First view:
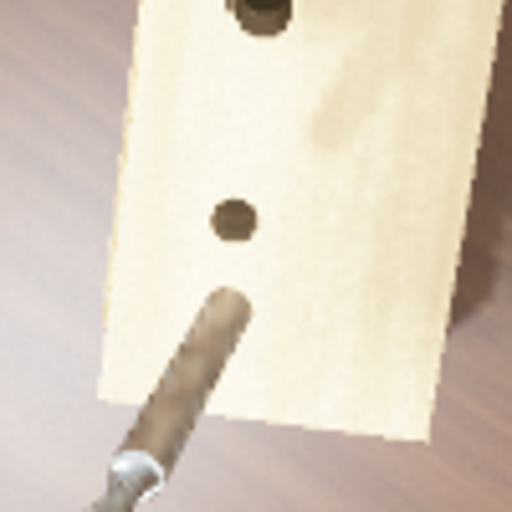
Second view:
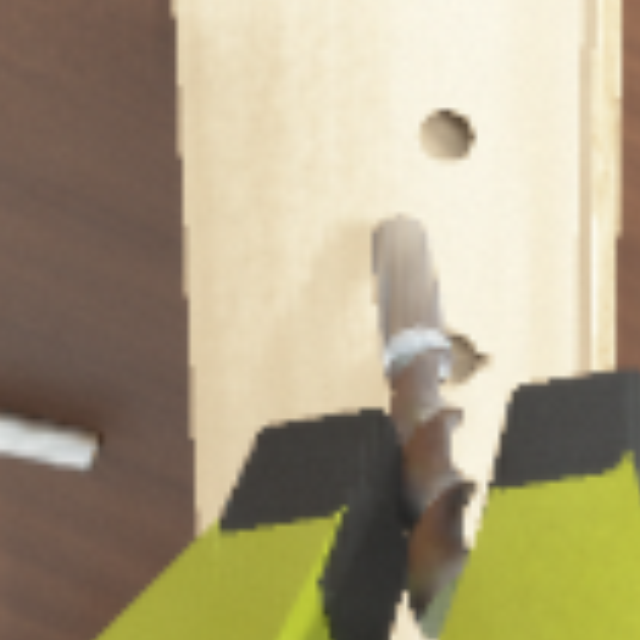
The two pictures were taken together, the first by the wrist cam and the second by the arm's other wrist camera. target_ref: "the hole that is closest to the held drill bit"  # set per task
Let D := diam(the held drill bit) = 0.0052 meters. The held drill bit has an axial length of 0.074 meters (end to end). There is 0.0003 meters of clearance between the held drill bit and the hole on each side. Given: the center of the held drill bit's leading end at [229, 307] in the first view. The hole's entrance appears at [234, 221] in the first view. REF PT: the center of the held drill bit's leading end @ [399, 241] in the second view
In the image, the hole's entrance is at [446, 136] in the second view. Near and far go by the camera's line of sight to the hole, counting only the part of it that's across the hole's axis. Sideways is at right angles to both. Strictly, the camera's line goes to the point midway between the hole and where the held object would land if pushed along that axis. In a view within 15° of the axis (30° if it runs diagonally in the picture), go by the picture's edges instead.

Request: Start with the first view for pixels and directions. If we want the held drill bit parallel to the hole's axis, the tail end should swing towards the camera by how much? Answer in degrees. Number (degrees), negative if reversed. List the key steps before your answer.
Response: Leading end at [229, 307]
30 mm back along its center line: [146, 458]
If it were straight, that would be at [220, 418]
The difference has a component of 50.1 px farther from the camera
At about 10.55 px/mm, that's 50.1 / 10.55 = 4.7 mm
Its tail end leans asin(4.7 / 30) = 9° that way, so its leading end points closer to the camera
Answer: 9

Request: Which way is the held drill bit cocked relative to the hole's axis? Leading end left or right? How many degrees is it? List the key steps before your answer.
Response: Leading end at [229, 307]
30 mm back along its center line: [146, 458]
If it were straight, that would be at [220, 418]
The difference has a component of 71.4 px left
At about 11.39 px/mm, that's 71.4 / 11.39 = 6.3 mm
Its tail end leans asin(6.3 / 30) = 12° that way, so its leading end points right
Answer: right, 12 degrees

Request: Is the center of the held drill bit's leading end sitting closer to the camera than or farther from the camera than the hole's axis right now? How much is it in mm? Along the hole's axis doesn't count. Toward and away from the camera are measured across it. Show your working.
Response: The first view: leading end at [229, 307], hole at [234, 221]
The second view: leading end at [399, 241], hole at [446, 136]
Let g be the gap along the axis, d the offset away from the first view's camera, and s the offset to the right in the first view
s ≈ 0.2 mm
In the first view it looks 8.9 mm out along the axis: 0.28 g + 0.96 d = 8.9
In the second view it looks 10.1 mm out along the axis: 0.41 g - 0.85 d + 0.34 s = 10.1
Solving: g = 27.2 mm, d = 1.3 mm
Answer: farther, 1.3 mm
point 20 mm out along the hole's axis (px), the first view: [230, 273]
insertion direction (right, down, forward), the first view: [-0.01, -0.27, 0.96]
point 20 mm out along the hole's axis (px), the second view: [415, 219]
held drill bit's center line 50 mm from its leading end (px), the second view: [430, 444]
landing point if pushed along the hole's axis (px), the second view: [443, 124]
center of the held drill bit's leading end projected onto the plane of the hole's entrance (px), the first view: [235, 231]

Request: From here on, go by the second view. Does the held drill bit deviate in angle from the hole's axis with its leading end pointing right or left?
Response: left

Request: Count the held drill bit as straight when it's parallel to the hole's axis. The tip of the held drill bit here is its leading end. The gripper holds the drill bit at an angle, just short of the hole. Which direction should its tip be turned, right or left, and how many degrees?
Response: Right, 8 degrees
